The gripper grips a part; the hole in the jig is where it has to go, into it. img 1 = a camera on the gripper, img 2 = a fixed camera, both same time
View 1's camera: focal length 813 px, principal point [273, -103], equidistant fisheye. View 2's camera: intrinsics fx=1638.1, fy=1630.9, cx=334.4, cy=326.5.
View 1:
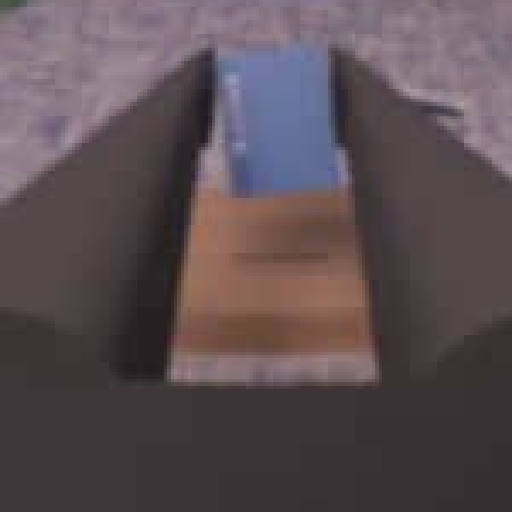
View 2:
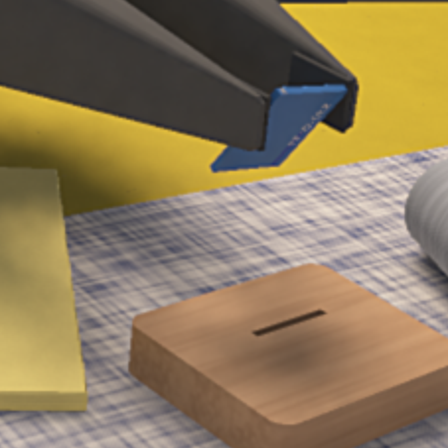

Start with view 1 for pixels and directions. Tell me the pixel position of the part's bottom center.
[286, 191]
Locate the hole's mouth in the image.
[281, 257]
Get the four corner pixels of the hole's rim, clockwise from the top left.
[234, 254], [328, 253], [329, 259], [234, 260]
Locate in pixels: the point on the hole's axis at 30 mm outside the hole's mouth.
[282, 159]
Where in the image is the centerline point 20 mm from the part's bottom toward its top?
[274, 102]
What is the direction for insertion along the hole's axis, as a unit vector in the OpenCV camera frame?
[0.00, 0.98, 0.18]
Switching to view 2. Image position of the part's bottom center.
[244, 166]
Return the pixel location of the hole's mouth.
[289, 322]
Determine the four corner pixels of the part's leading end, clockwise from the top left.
[208, 166], [275, 160], [279, 166], [212, 173]
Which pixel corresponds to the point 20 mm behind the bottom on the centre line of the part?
[286, 119]
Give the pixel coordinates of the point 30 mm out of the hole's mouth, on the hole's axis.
[304, 219]
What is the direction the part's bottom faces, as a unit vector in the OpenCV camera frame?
[-0.56, 0.53, 0.63]
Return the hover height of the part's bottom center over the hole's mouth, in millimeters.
35.0
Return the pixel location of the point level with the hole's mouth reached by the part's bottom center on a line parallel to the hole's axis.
[230, 285]
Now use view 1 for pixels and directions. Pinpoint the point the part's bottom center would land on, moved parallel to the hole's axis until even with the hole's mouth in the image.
[285, 313]
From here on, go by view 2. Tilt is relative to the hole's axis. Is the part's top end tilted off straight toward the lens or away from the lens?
Toward the lens, 19 degrees.
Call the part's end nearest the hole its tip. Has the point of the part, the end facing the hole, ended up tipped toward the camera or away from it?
Away from it
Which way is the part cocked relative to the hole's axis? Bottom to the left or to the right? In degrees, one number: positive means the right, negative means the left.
-27
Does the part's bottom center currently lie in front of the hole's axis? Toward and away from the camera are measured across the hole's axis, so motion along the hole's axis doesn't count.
no
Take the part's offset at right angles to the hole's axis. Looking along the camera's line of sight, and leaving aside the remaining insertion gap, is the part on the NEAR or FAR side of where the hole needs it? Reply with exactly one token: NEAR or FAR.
FAR
